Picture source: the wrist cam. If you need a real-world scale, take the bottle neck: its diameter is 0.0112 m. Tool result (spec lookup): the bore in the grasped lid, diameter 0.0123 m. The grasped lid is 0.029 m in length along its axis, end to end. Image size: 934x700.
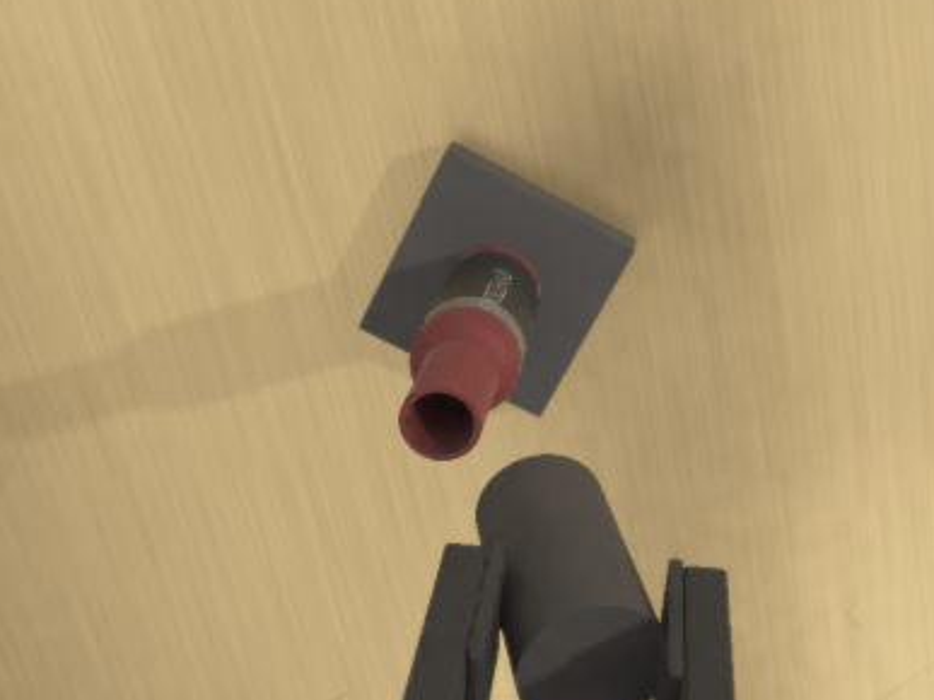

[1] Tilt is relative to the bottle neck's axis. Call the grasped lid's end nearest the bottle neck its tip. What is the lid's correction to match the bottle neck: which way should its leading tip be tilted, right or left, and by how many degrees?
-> Right, 16 degrees
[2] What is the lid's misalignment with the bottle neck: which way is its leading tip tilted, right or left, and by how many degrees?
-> Left, 16 degrees
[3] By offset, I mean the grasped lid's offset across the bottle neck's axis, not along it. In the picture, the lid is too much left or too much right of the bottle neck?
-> Too much right
